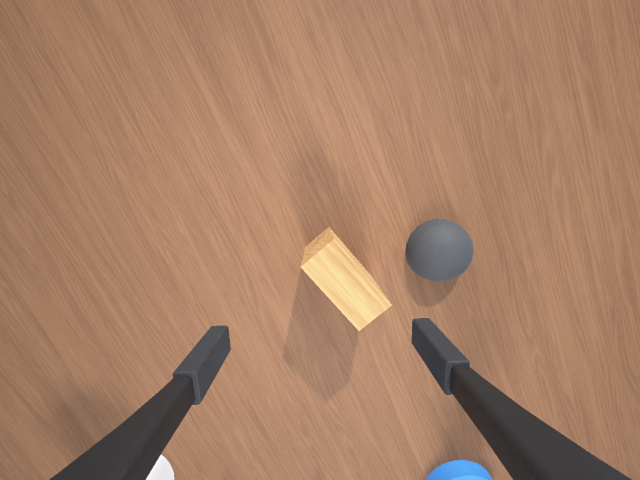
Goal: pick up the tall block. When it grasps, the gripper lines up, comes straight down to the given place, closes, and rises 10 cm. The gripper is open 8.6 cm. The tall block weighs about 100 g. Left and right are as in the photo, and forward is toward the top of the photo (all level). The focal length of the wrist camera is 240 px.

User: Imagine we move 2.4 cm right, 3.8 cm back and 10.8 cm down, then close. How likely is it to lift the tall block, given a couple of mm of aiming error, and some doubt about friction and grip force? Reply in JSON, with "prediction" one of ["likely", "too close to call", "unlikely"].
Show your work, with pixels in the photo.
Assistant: Open fingertips: [299, 309] and [390, 305]
Their height above the table: 3.5 cm
Way in: clear.
The fingers overlap it by 3.9 cm from their tips.
They meet a corner or a slope.
That's too steep for friction to hold.
Answer: {"prediction": "unlikely"}
